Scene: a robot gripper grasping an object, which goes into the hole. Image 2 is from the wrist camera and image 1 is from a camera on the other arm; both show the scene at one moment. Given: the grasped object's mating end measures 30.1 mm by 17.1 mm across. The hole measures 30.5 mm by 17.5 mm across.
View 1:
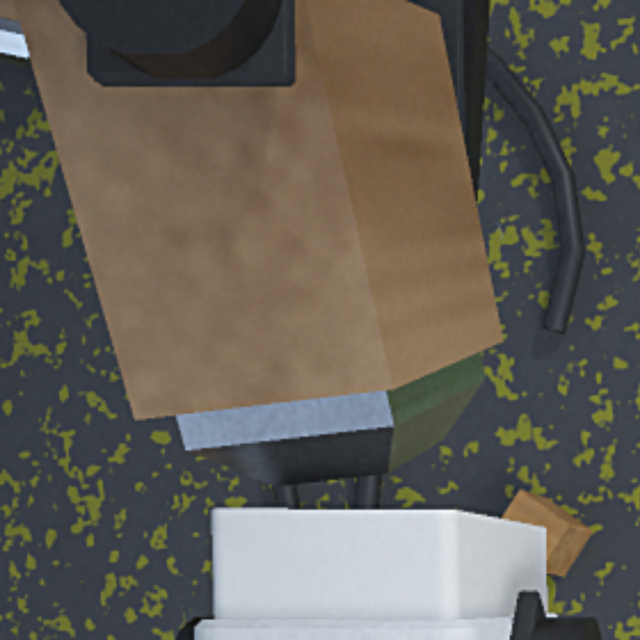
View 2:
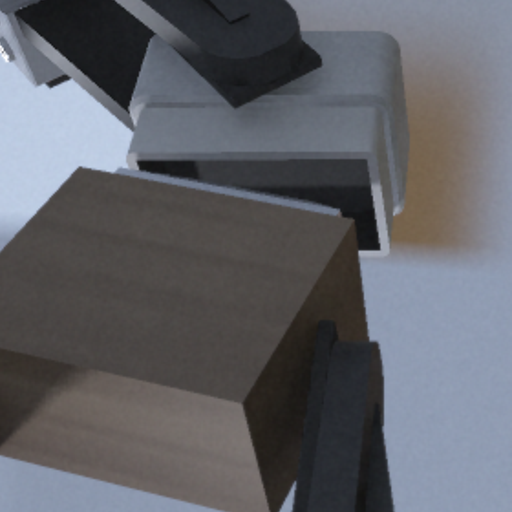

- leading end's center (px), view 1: (364, 461)
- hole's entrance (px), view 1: (398, 519)
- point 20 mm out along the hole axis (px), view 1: (394, 299)
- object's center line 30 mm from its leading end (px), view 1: (281, 112)
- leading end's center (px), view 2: (254, 219)
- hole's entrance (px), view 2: (263, 207)
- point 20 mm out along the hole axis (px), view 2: (242, 319)
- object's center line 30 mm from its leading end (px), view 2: (143, 377)
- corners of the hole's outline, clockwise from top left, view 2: (135, 160), (367, 159), (381, 250), (170, 251)
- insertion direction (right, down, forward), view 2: [0.00, -0.81, 0.59]
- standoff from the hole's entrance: 5.3 mm
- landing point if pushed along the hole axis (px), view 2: (260, 191)
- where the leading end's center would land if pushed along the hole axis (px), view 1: (365, 519)
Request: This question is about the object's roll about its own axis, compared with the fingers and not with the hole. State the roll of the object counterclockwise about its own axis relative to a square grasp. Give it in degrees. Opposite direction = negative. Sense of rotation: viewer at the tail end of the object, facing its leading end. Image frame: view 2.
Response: -1
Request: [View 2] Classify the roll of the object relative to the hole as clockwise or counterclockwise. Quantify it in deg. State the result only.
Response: 0°
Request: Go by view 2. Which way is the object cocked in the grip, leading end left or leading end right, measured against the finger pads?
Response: right
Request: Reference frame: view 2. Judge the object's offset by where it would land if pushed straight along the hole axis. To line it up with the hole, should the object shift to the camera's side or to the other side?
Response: the other side
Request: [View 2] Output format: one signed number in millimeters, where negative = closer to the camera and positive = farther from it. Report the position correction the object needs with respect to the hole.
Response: 3.0
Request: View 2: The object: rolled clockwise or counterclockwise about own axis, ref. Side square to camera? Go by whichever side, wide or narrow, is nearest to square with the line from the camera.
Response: counterclockwise
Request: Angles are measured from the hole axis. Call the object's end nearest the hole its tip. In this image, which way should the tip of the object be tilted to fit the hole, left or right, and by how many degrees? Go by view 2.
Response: Left, 17 degrees
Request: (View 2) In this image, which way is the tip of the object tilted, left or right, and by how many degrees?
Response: Right, 17 degrees
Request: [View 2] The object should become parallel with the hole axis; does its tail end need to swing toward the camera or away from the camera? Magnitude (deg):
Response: away, 1°
